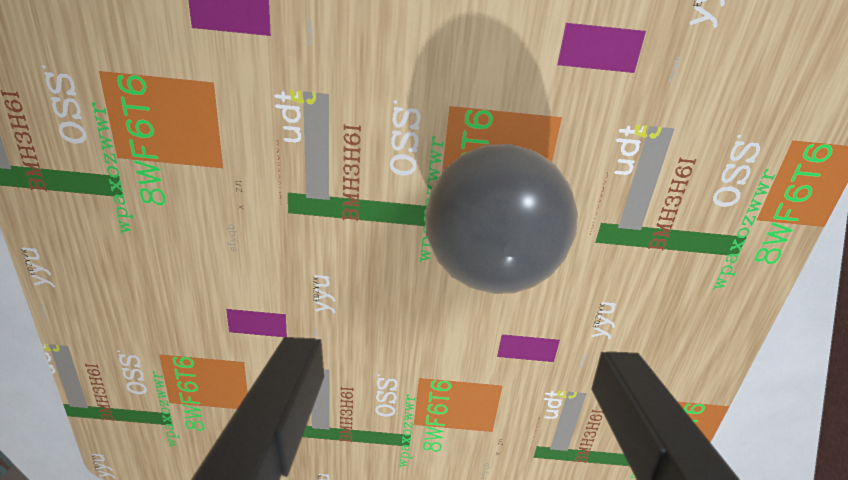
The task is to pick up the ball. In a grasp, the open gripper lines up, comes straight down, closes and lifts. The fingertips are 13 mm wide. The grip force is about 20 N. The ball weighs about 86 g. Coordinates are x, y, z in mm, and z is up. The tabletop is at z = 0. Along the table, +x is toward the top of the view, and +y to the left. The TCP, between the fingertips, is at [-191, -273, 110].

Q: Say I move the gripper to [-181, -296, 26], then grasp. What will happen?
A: It's held firmly, and lifts cleanly.

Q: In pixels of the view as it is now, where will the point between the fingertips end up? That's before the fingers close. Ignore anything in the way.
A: [499, 224]

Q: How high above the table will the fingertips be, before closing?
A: 26 mm

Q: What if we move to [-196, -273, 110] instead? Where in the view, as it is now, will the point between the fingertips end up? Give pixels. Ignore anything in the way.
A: [458, 376]

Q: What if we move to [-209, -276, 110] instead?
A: [466, 413]
